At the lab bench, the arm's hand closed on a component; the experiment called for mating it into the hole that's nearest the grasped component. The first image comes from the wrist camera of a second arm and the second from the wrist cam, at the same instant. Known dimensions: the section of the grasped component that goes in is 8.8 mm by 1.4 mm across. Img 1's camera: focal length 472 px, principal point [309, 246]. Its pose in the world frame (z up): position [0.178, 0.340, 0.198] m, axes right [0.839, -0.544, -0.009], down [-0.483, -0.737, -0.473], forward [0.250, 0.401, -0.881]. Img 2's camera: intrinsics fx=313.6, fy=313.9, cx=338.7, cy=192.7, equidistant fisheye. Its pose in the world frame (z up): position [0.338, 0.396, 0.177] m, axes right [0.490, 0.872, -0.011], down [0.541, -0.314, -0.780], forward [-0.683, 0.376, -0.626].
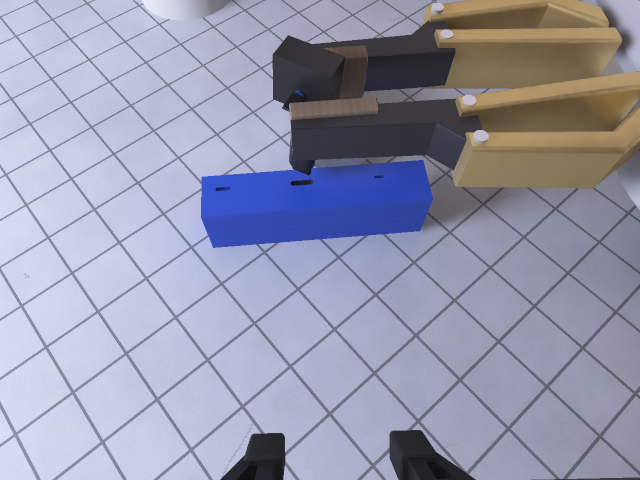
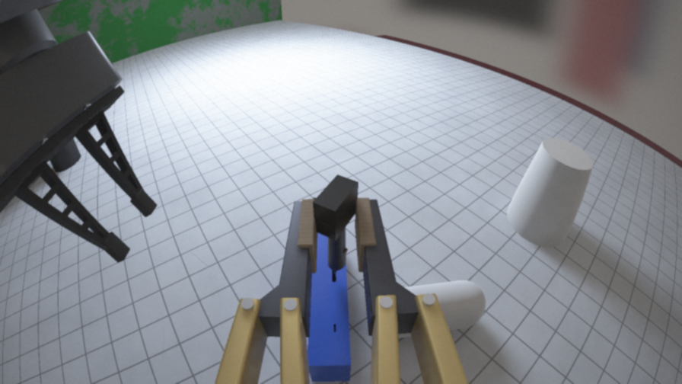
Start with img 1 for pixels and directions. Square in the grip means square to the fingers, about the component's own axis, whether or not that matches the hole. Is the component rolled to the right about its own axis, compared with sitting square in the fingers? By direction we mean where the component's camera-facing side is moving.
No
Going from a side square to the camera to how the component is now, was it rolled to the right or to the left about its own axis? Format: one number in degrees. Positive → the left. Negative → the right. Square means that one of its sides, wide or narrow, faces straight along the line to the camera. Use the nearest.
23
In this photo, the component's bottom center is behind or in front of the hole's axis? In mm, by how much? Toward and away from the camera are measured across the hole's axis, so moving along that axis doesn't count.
1.9 mm behind
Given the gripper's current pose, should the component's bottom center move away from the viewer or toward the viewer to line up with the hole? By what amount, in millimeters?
1.9 mm toward
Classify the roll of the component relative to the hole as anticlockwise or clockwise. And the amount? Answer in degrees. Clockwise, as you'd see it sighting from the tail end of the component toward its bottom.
31° clockwise
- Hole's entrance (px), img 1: [301, 182]
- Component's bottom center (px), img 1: [301, 171]
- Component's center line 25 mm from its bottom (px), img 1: [304, 130]
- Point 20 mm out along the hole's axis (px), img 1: [300, 153]
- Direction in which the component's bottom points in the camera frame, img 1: [-0.06, 0.48, 0.87]
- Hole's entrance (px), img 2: [333, 275]
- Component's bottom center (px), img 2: [337, 269]
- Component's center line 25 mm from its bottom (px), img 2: [336, 242]
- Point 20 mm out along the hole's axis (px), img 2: [333, 253]
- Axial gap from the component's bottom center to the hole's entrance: 5.8 mm
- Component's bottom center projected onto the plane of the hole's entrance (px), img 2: [337, 275]
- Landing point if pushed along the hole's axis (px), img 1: [301, 179]
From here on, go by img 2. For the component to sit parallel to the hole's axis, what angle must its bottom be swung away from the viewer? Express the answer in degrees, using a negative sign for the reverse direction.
-4
